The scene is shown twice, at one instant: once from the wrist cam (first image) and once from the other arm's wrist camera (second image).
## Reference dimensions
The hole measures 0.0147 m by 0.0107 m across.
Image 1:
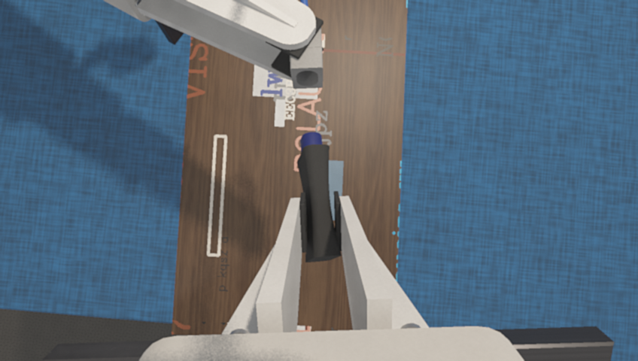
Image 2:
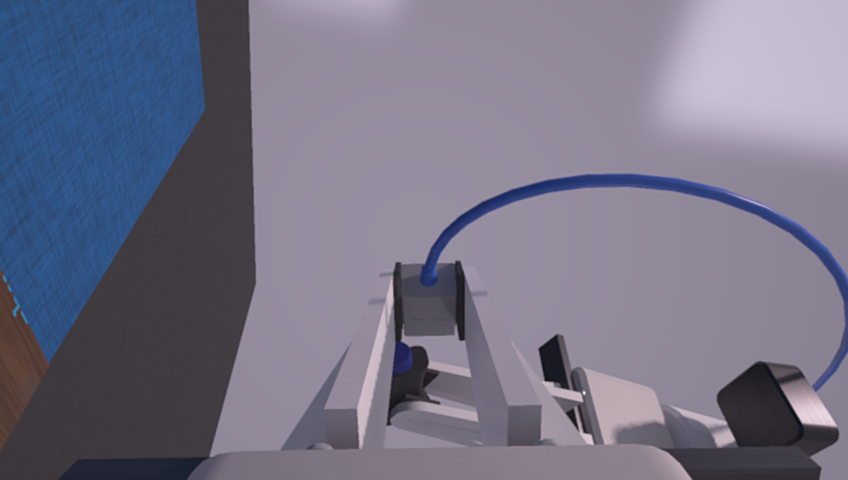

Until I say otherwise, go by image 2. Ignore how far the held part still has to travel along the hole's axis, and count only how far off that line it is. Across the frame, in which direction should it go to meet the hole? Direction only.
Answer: right

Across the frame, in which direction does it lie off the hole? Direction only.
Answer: left

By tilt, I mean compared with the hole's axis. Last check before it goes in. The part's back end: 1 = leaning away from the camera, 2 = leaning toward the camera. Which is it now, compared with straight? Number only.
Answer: 1

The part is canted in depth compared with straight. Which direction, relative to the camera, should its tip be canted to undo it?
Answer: Away from the camera

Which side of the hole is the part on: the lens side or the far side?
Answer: the far side

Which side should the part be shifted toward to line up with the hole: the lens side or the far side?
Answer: the lens side

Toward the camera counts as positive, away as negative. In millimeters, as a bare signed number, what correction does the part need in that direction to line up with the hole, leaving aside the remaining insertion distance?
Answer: 1
